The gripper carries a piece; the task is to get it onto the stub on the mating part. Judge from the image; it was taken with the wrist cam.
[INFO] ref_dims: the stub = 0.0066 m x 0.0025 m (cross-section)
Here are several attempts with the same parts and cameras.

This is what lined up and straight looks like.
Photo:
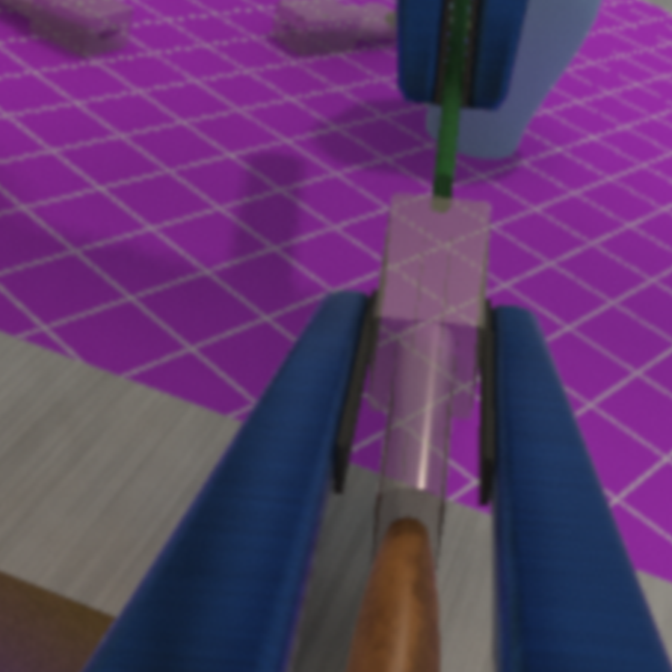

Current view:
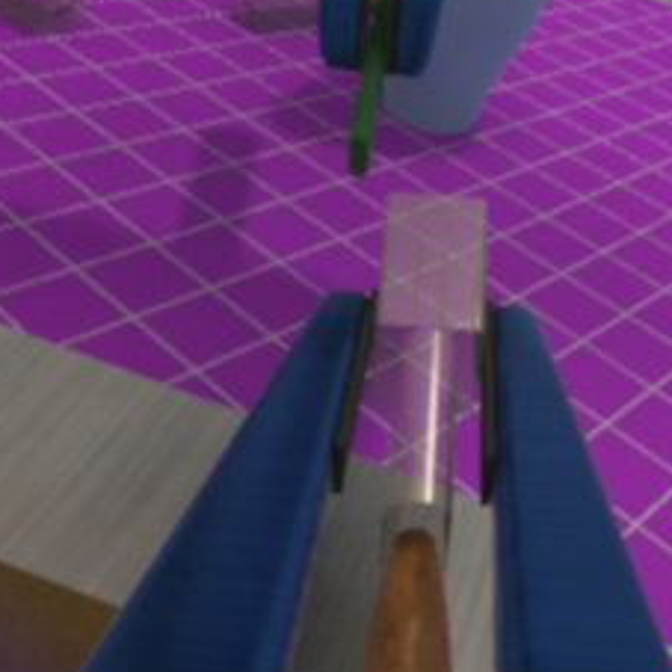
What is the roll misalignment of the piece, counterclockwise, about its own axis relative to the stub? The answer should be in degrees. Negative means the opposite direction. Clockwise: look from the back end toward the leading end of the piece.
0.0

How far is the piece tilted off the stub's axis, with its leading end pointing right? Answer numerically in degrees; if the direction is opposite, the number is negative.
-1.6

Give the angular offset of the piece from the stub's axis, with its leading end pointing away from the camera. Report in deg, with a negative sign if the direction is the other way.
-2.6

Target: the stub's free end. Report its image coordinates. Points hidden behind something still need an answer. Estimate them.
(358, 157)

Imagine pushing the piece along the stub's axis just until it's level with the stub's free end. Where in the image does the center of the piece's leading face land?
(440, 166)

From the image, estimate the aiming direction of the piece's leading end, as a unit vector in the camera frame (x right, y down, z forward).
[0.00, -0.67, 0.74]

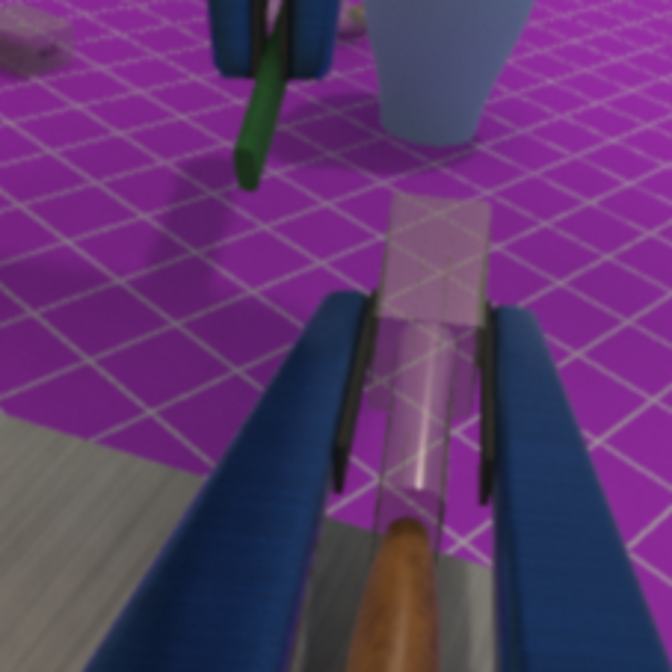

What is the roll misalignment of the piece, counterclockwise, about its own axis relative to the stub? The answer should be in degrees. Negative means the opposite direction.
-6.9

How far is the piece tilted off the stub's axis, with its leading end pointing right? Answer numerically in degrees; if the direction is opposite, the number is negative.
0.0

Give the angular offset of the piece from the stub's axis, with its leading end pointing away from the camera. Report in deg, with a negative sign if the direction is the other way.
0.0

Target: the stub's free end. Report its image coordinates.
(245, 170)

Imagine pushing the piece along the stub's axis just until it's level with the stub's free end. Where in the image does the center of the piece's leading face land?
(438, 229)

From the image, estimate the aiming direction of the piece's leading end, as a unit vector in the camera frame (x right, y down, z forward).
[0.03, -0.62, 0.78]

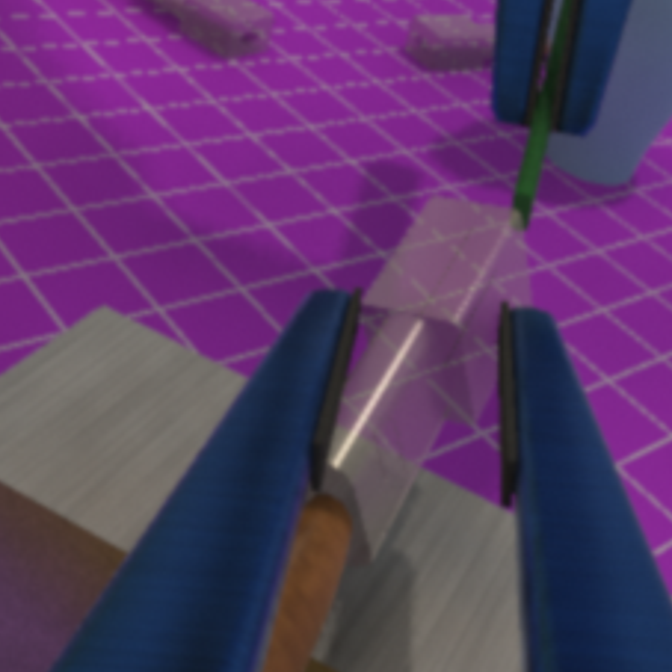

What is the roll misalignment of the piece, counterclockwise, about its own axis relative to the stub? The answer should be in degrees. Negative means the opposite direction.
11.4

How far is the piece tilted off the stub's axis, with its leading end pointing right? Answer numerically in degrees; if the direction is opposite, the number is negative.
11.1

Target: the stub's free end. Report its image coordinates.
(520, 212)

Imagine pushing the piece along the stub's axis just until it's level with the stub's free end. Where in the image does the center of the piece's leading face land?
(501, 183)

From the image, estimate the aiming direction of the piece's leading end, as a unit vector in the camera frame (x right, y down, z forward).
[0.36, -0.55, 0.76]

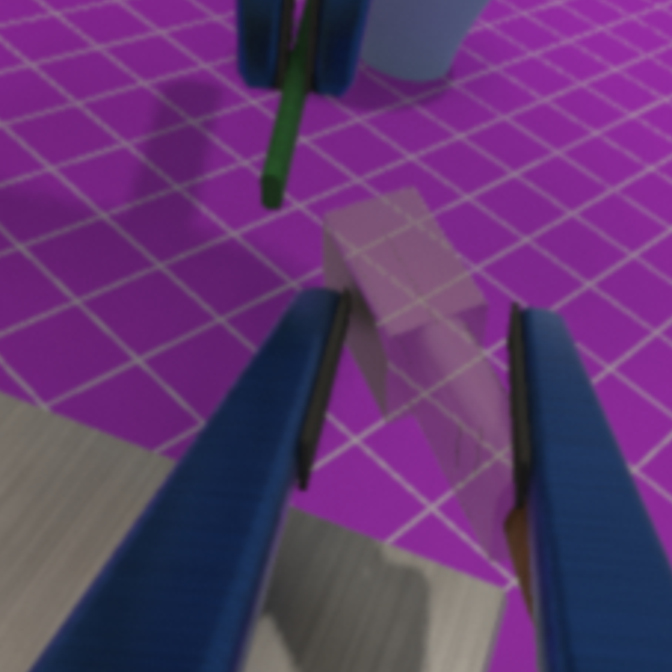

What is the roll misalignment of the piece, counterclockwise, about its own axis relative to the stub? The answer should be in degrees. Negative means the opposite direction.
0.0

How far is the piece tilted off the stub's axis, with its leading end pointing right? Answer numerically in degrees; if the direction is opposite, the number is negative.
-28.8

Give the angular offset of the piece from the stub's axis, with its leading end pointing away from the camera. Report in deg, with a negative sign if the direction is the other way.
9.5

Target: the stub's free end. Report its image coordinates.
(271, 193)

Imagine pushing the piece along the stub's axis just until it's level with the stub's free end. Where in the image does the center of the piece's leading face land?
(374, 204)

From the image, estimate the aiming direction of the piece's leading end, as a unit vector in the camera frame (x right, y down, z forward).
[-0.46, -0.61, 0.64]

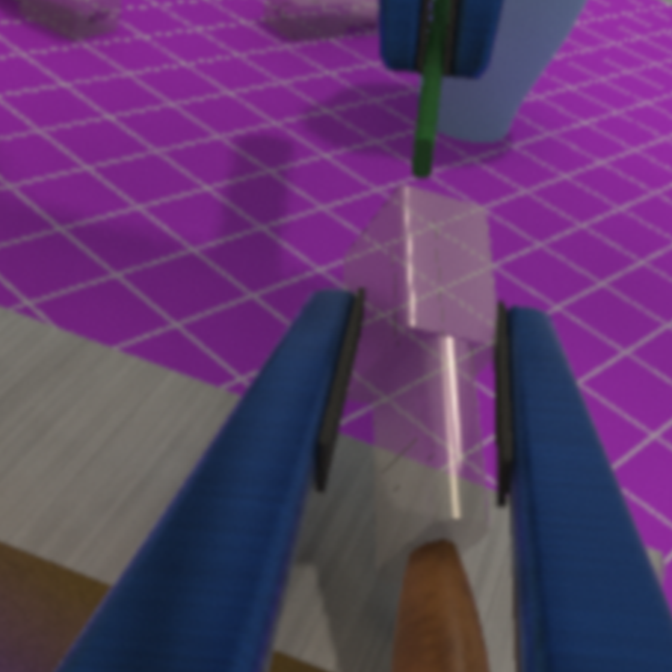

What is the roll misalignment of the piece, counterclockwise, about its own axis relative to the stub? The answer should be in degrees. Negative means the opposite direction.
-24.0

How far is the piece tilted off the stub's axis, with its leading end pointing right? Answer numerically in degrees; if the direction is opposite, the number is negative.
-8.4

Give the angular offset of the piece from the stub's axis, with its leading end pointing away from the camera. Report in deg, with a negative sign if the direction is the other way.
-7.7

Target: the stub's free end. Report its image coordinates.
(422, 159)

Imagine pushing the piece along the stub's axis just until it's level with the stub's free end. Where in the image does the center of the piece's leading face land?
(421, 171)

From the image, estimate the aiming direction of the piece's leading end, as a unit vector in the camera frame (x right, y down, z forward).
[-0.10, -0.73, 0.68]

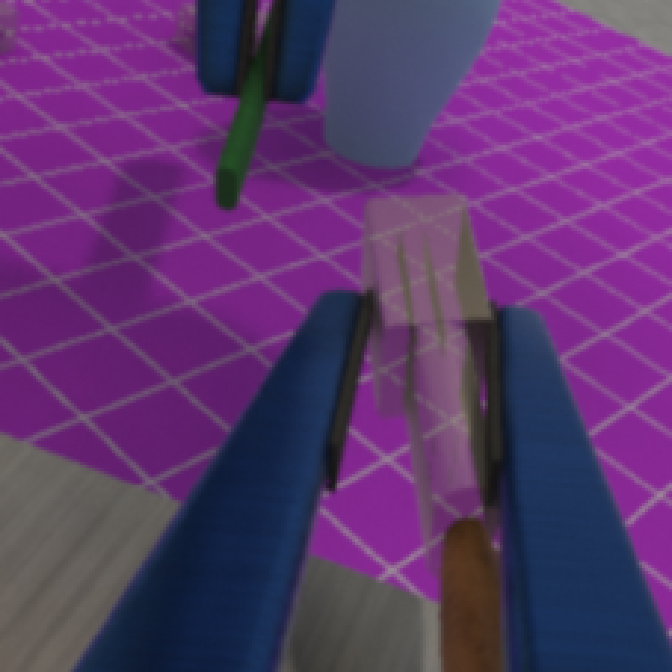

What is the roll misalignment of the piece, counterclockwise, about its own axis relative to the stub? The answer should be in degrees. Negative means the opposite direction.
0.4

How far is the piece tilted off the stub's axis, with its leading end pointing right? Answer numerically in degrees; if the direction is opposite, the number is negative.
-12.8

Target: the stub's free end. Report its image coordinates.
(225, 189)

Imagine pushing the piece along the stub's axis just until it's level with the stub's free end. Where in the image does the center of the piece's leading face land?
(412, 233)

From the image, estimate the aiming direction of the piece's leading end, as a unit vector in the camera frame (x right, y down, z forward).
[-0.19, -0.63, 0.75]

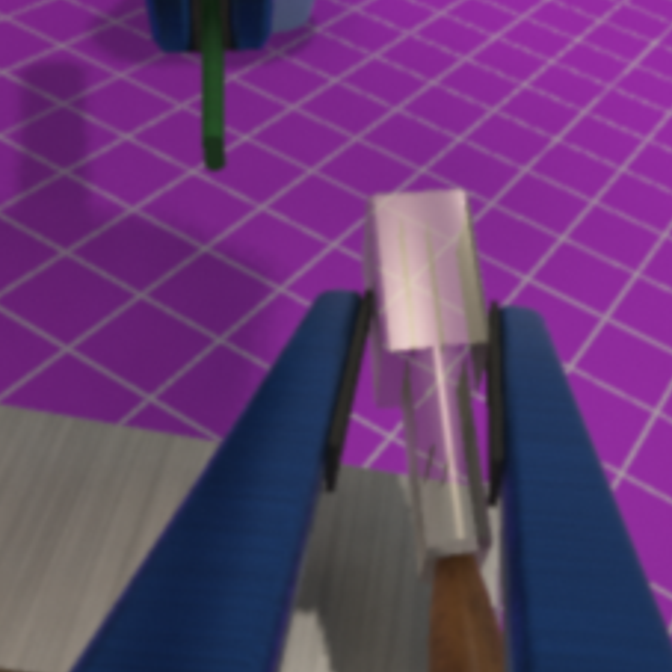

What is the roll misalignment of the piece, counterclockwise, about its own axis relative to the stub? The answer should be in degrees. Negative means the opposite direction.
0.0

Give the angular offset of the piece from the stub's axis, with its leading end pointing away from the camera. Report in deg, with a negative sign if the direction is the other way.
-5.8

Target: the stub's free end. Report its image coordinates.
(213, 153)

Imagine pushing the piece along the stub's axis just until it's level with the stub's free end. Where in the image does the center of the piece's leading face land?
(401, 142)

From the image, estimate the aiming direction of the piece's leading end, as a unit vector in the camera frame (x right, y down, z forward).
[-0.15, -0.81, 0.57]
